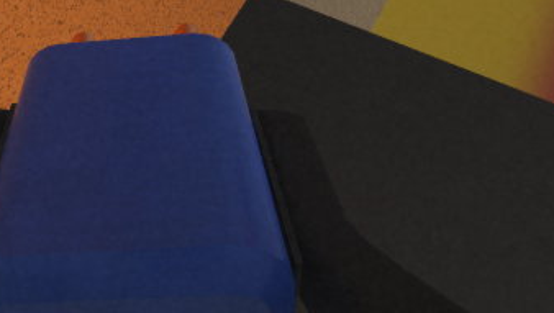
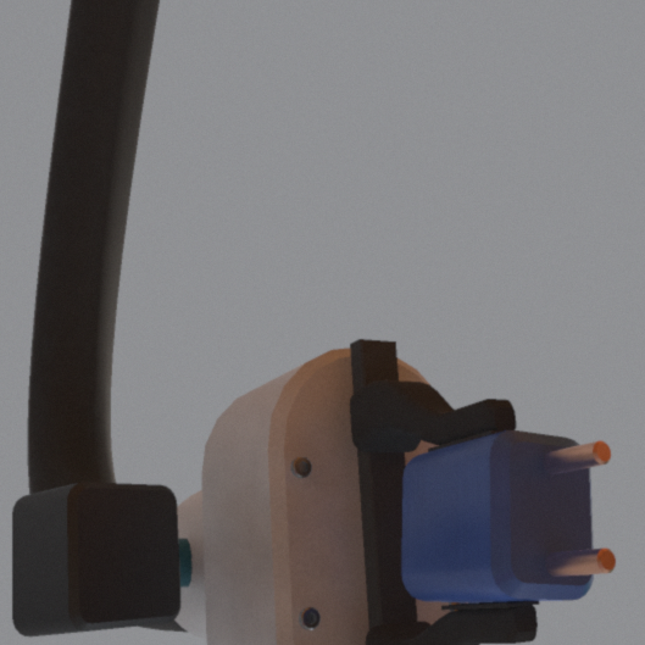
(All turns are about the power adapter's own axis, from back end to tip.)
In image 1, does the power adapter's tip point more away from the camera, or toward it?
away

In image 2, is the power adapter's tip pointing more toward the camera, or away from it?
toward

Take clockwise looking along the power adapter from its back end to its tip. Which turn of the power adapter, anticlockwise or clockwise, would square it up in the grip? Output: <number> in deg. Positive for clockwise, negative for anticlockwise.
6
